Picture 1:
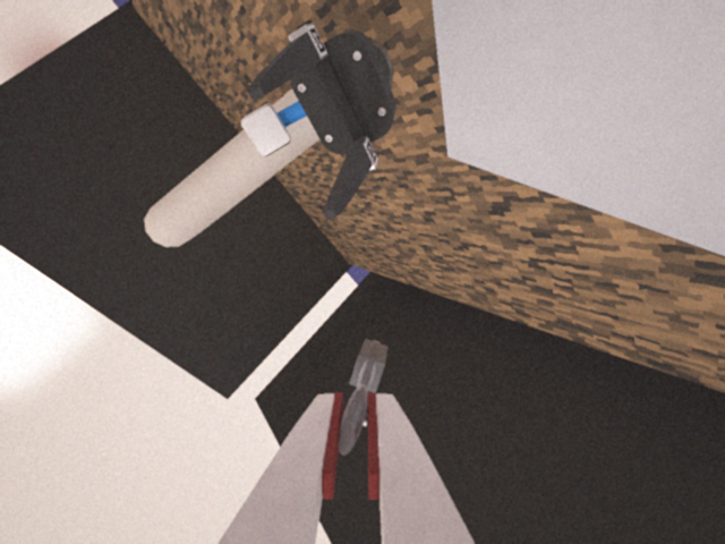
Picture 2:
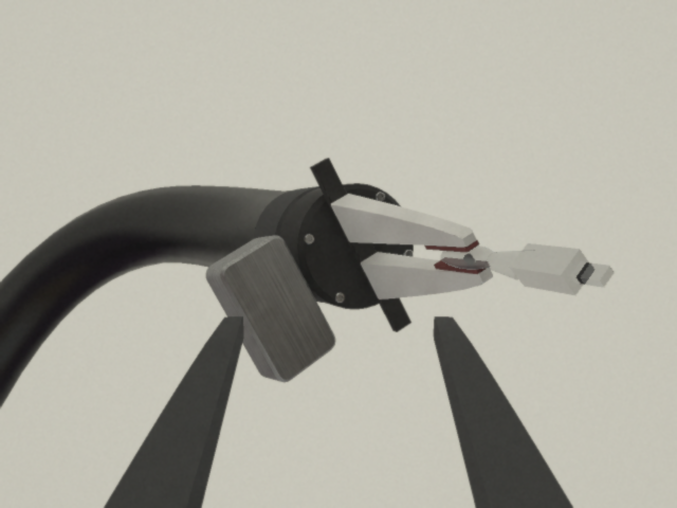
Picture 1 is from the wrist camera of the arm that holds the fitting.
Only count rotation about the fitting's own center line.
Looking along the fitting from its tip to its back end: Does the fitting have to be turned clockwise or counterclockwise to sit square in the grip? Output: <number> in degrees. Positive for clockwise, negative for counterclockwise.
18

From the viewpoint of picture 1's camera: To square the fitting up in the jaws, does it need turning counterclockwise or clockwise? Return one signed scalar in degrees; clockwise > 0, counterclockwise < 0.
-18

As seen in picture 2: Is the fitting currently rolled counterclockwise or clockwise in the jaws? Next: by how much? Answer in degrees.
18 degrees counterclockwise
